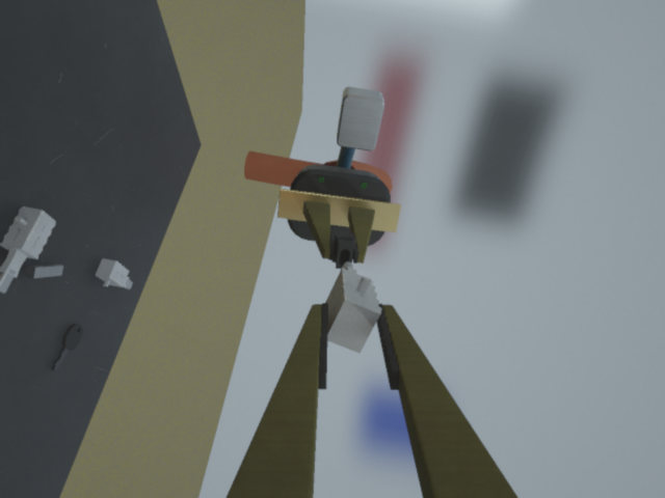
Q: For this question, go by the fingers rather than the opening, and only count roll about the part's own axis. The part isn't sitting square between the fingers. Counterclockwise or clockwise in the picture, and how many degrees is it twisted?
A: Clockwise, 24°
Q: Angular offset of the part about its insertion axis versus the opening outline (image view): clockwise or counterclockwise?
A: clockwise
